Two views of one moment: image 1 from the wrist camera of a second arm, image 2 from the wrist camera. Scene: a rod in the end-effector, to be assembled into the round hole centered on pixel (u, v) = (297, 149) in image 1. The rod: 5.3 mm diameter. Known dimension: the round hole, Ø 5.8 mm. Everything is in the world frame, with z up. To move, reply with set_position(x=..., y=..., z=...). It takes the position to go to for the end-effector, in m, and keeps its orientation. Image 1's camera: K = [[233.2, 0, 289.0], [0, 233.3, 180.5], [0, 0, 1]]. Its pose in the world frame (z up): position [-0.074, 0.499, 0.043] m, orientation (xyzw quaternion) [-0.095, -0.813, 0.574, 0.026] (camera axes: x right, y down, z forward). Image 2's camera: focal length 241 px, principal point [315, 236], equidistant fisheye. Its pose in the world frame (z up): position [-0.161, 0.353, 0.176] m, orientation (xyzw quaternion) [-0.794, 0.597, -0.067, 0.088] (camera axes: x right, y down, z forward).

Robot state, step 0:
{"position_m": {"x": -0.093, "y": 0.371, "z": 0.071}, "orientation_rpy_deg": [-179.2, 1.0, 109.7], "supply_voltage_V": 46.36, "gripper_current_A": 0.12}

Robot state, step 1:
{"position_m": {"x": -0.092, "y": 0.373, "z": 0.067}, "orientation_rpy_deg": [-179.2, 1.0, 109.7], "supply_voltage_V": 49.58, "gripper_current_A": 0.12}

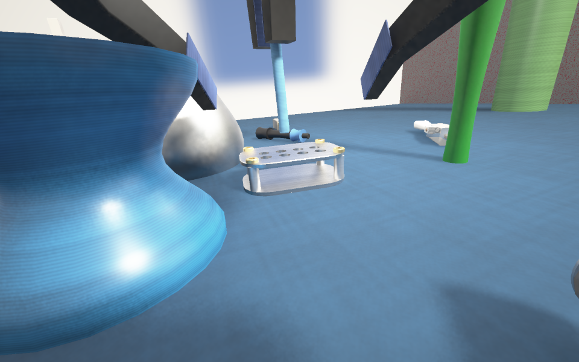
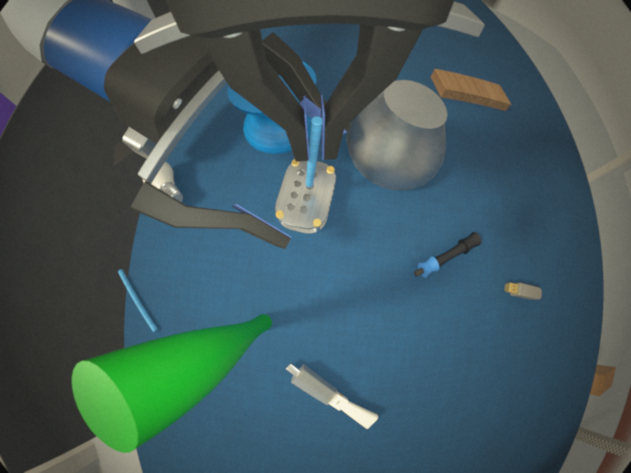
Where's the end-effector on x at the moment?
-0.092 m
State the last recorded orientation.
[-179.2, 1.0, 109.7]
